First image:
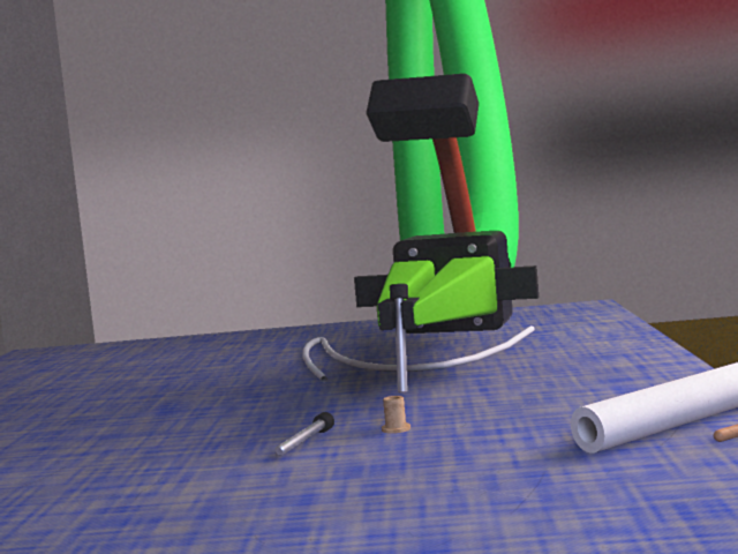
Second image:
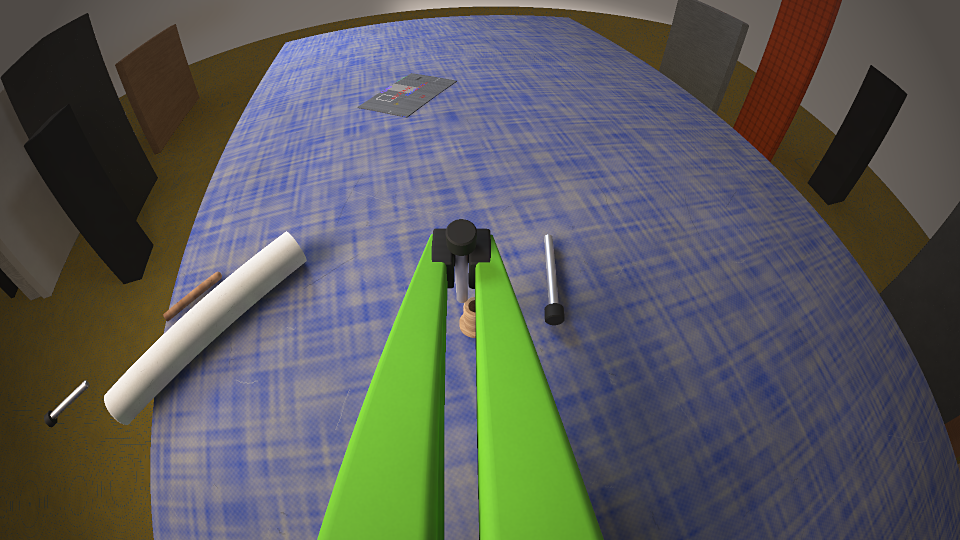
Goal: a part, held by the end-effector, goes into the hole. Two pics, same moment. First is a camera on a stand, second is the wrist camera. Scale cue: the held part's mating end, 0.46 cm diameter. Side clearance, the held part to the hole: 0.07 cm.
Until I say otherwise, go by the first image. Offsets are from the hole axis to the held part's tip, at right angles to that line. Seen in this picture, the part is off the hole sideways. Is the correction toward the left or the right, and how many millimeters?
Toward the left, 4.7 mm
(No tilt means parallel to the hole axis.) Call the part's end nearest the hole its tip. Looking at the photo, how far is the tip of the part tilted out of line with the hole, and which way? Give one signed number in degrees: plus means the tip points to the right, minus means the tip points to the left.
-3.1°
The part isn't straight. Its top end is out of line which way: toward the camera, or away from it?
away
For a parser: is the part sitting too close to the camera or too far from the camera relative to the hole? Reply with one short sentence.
It is too close to the camera.
